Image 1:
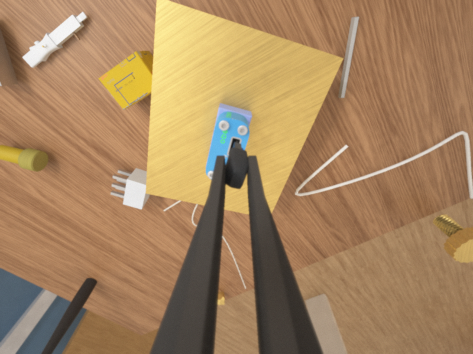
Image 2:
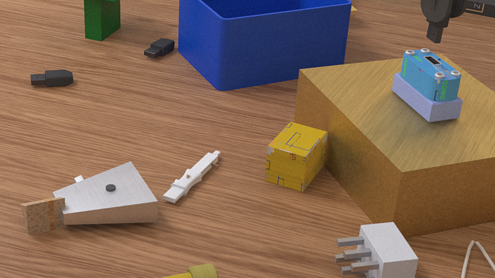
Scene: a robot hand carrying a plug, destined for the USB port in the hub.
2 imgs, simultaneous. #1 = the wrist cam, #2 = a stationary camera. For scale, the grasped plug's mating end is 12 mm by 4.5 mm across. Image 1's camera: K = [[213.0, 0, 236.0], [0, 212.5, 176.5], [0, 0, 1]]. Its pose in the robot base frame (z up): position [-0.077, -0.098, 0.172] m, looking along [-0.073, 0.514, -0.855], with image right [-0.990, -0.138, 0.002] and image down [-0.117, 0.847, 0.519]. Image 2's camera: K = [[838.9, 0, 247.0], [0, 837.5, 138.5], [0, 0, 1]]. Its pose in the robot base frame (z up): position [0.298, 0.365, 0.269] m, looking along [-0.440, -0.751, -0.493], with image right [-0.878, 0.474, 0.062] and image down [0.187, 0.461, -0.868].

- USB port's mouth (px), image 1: x=234, y=147
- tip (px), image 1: x=235, y=151
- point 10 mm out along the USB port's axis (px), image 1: x=234, y=153
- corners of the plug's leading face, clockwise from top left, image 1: x=234, y=141, x=241, y=143, x=235, y=160, x=229, y=158
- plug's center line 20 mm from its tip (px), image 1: x=236, y=166
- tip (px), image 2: x=433, y=40
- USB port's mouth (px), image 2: x=432, y=60
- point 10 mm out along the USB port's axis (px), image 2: x=434, y=47
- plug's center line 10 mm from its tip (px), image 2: x=436, y=26
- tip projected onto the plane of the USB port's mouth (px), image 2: x=429, y=58
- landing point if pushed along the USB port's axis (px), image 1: x=235, y=142
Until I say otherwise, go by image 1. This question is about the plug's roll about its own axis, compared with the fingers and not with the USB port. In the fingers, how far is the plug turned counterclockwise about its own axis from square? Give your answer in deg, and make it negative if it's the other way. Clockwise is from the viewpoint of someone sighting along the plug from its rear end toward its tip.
-16.7
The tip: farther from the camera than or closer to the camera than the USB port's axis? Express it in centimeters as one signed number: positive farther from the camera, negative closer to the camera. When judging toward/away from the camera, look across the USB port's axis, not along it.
-0.33
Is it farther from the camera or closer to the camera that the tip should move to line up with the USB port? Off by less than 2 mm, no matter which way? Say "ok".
farther
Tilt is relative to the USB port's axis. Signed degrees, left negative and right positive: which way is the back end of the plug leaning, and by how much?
+2.2°
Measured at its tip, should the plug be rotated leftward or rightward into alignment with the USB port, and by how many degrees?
Rightward, 2.2°
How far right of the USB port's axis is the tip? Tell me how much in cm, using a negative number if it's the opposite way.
+0.06
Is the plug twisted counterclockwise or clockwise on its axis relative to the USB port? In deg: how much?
1.6 degrees clockwise
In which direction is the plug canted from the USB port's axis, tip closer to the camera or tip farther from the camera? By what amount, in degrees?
0.5 degrees closer
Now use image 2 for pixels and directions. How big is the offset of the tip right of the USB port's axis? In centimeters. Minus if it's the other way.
-0.21
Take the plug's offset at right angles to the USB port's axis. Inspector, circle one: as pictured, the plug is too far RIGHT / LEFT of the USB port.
Left
